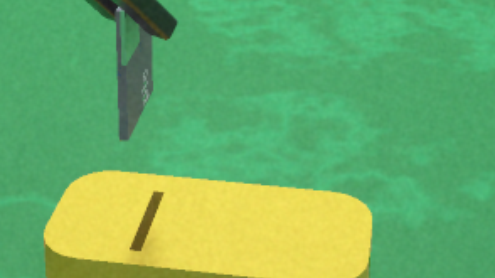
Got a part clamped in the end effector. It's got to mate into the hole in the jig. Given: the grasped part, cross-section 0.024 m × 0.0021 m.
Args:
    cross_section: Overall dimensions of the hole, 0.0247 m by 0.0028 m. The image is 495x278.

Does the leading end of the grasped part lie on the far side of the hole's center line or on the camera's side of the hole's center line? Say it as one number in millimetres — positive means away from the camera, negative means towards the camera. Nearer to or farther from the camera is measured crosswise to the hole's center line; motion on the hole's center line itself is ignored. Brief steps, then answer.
Bottom at (136, 115), hole at (147, 220)
Gap along the axis ≈ 27.8 mm
Pushed straight in, it lands at (139, 216)
Its miss has a component of 3.8 px away from the camera
Scale that way ≈ 2.4 px/mm
Offset = 3.8 / 2.4 = 1.6 mm
Answer: +1.6

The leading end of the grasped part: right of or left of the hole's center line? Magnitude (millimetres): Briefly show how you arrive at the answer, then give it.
Bottom at (136, 115), hole at (147, 220)
Gap along the axis ≈ 27.8 mm
Pushed straight in, it lands at (139, 216)
Its miss has a component of 8.2 px left
Scale that way ≈ 4.15 px/mm
Offset = 8.2 / 4.15 = 2.0 mm
Answer: left, 2.0 mm

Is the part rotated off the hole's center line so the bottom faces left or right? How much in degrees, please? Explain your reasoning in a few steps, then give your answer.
Bottom at (136, 115)
20 mm back along its center line: (134, 37)
If it were straight, that would be at (134, 37)
The difference has a component of 0.0 px right
At about 4.39 px/mm, that's 0.0 / 4.39 = 0.0 mm
Its top leans asin(0.0 / 20) = 0° that way
Answer: 0°

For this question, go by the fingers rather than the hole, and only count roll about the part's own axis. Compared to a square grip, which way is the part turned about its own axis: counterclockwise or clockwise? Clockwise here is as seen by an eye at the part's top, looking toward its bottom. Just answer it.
counterclockwise
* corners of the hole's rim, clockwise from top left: (153, 191), (164, 192), (140, 251), (129, 250)
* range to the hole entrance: 28.8 cm
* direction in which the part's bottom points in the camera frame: [-0.01, 0.94, 0.33]
